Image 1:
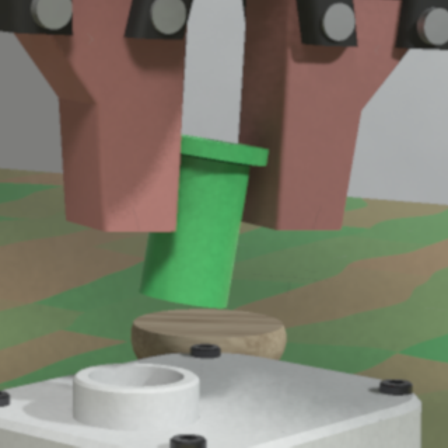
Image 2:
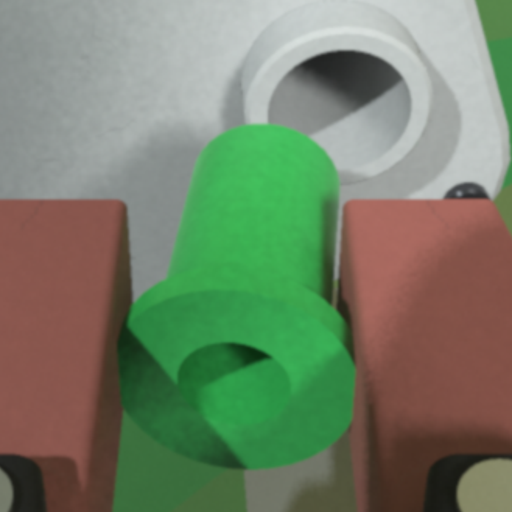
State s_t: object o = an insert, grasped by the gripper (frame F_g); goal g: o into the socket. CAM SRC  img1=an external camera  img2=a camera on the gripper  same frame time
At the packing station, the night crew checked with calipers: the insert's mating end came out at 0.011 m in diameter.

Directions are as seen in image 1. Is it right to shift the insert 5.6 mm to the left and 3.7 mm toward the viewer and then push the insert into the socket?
No. Swing the insert's tail end 9 degrees to the left and 5 degrees toward the viewer, pivoting on its tip. Then make that move, and guide it straight in.

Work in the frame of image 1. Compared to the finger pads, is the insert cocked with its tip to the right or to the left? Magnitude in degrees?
7 degrees left
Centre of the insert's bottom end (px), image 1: x=182, y=299
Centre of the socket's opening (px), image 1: x=136, y=375
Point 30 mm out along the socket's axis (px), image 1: x=138, y=130
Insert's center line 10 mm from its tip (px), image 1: x=195, y=218
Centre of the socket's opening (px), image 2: x=339, y=112
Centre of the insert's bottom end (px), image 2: x=265, y=185
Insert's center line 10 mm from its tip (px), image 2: x=251, y=274
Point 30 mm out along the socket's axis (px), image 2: x=409, y=393
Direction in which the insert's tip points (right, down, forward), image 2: [0.12, -0.51, 0.85]
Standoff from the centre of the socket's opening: 8.8 mm
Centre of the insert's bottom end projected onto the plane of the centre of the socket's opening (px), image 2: x=257, y=119
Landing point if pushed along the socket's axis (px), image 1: x=181, y=370
